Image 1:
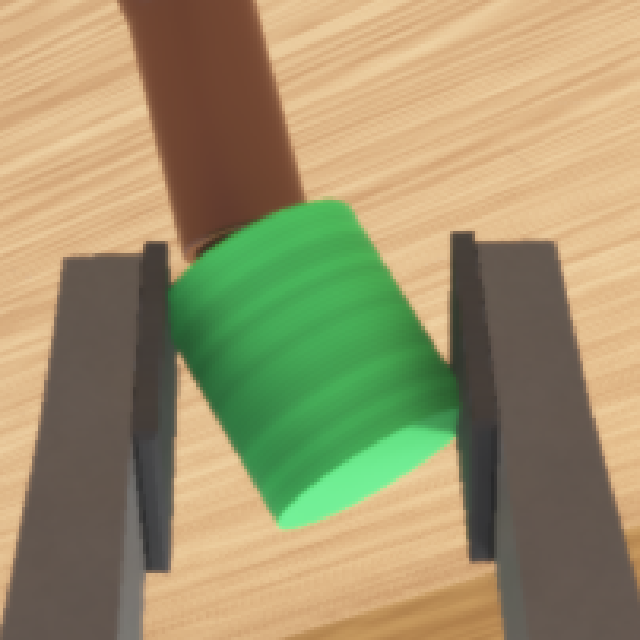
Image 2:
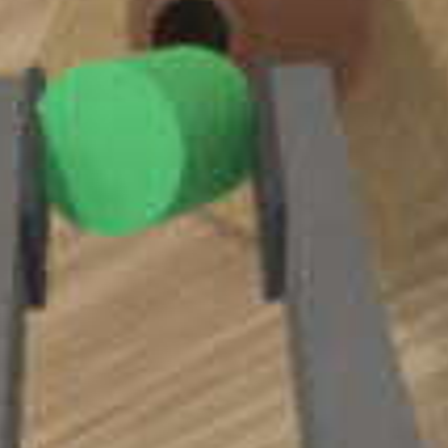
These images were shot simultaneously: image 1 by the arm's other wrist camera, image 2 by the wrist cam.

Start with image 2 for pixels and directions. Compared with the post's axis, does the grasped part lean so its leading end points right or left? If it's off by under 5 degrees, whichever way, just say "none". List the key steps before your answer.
Leading end at (189, 126)
10 mm back along its center line: (142, 139)
If it were straight, that would be at (171, 136)
The difference has a component of 29.1 px left
At about 10.46 px/mm, that's 29.1 / 10.46 = 2.8 mm
Its tail end leans asin(2.8 / 10) = 16° that way, so its leading end points right
Answer: Right
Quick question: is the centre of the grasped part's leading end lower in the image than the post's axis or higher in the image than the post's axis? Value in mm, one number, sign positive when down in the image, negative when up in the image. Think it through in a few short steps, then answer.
Leading end at (189, 126), post at (191, 35)
Gap along the axis ≈ 4.0 mm
Pushed straight on, it lands at (196, 122)
Its miss has a component of 86.7 px down in the image
Scale that way ≈ 9.9 px/mm
Offset = 86.7 / 9.9 = 8.8 mm
Answer: 8.8
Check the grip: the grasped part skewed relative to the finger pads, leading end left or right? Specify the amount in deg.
Right, 28 degrees
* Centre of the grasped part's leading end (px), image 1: (253, 260)
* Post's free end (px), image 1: (248, 243)
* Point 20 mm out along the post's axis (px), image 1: (310, 499)
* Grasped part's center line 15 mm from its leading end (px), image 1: (359, 439)
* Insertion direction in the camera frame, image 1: [-0.23, -0.92, 0.31]
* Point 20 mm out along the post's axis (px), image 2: (152, 45)
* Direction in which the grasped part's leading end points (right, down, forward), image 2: [0.47, -0.07, 0.88]
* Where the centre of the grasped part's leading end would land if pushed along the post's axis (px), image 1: (240, 208)
